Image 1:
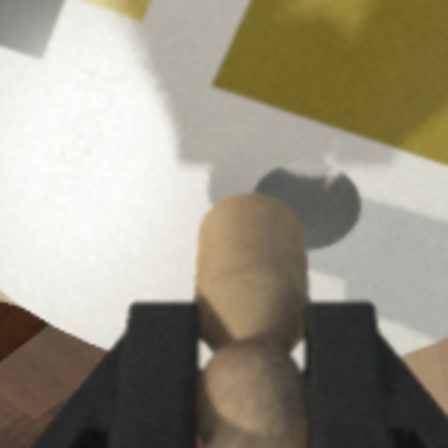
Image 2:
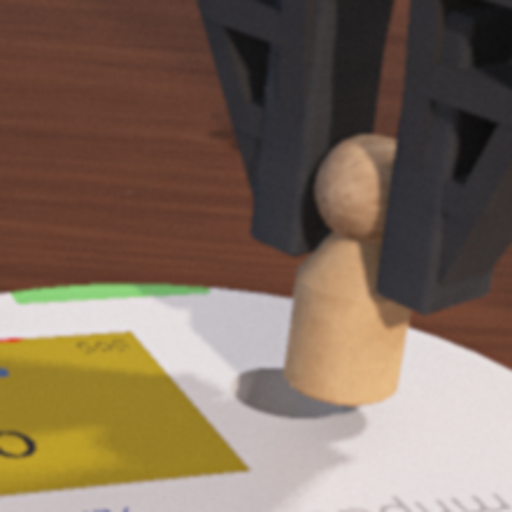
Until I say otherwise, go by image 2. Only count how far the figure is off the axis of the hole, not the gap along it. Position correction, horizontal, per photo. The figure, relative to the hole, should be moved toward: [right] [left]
Left

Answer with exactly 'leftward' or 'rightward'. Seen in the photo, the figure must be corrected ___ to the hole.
leftward

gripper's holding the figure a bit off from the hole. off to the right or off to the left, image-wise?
to the right

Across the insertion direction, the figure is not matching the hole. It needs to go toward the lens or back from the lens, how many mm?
Back from the lens, 3.5 mm.
